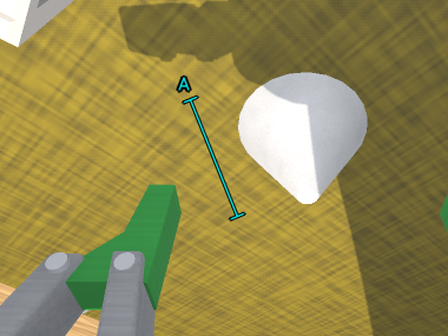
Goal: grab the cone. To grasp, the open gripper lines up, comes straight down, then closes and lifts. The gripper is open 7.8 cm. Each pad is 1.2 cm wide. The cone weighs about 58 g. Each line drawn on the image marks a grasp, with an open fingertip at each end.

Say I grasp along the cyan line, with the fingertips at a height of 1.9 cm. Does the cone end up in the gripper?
No
